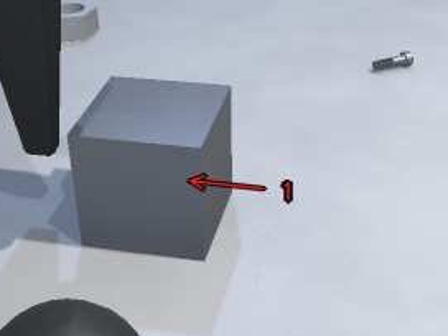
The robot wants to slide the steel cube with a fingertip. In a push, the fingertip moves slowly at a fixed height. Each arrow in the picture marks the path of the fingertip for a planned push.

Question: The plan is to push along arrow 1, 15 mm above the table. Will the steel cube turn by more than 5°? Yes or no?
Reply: Yes
